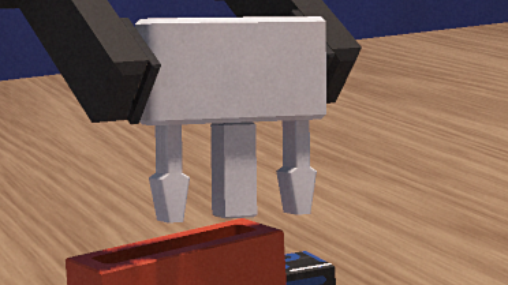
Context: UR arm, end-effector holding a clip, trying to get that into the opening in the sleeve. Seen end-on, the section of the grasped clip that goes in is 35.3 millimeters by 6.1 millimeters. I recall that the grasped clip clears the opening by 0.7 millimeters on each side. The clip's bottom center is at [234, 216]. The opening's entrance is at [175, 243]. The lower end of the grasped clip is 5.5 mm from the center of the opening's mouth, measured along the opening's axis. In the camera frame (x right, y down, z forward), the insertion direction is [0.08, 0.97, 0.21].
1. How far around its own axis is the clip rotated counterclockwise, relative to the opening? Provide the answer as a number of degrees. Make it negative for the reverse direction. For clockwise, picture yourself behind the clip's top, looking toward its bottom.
-9
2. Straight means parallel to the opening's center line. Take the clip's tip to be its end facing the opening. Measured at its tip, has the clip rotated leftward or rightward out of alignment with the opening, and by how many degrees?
Leftward, 3°
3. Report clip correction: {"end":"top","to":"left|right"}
{"end":"top","to":"left"}
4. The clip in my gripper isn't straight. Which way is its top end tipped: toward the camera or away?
Away from the camera.
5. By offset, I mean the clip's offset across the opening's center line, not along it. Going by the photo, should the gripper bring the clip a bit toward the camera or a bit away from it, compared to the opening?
A bit away from the camera, 2.5 mm.
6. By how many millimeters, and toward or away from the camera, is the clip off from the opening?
2.5 mm toward the camera.
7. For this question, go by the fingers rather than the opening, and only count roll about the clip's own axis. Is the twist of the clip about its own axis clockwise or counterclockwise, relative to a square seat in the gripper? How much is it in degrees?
Clockwise, 9 deg
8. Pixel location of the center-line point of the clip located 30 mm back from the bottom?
[232, 67]
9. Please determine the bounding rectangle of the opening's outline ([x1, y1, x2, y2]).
[88, 223, 259, 265]
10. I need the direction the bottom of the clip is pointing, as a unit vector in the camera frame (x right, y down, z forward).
[0.02, 1.00, 0.07]
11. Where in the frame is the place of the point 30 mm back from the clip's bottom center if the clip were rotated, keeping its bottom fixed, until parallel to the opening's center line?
[225, 69]
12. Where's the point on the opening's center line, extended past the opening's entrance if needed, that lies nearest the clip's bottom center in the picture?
[173, 217]
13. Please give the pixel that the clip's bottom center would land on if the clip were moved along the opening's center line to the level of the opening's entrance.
[236, 243]
